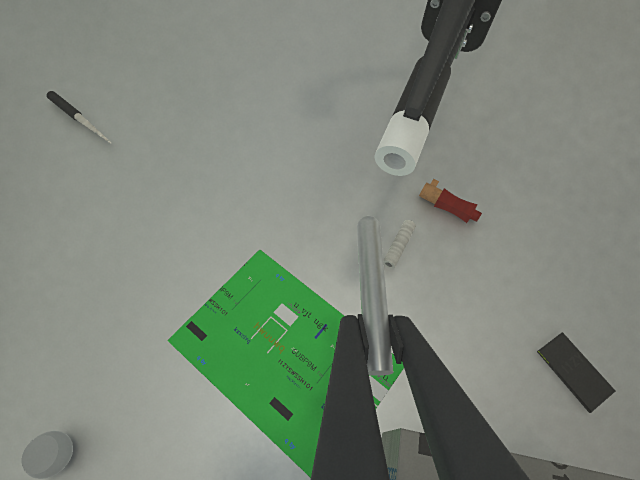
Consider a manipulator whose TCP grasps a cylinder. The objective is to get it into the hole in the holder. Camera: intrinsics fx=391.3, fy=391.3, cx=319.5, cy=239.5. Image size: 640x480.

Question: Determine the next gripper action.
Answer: Swing the cylinder's rear end 23° to the left and 4° further from the camera, pivoting on its tip. Shift the cylinder 0.001 m to the right and 0.001 m nearer to the camera. Then guide it straight in.
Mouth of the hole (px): (394, 161)
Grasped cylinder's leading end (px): (367, 217)
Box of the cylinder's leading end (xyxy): [362, 214, 373, 220]
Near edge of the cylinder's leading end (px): (368, 214)
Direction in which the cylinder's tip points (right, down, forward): [0.00, -0.87, 0.49]
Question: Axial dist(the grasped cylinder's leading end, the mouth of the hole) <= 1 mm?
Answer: No
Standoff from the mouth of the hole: 0.025 m
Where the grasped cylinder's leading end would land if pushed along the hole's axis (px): (391, 162)
